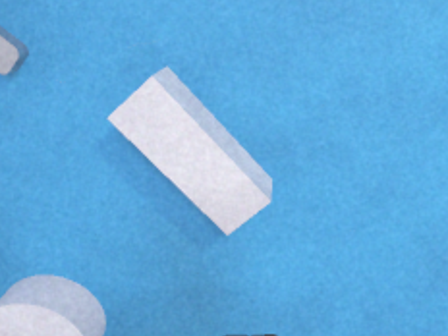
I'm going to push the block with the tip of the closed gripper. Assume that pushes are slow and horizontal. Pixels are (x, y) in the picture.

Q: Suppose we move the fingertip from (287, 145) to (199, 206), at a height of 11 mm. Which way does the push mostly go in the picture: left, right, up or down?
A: left

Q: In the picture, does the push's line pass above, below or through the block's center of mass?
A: Below it

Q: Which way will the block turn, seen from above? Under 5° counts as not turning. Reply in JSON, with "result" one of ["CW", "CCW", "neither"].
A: {"result": "CW"}
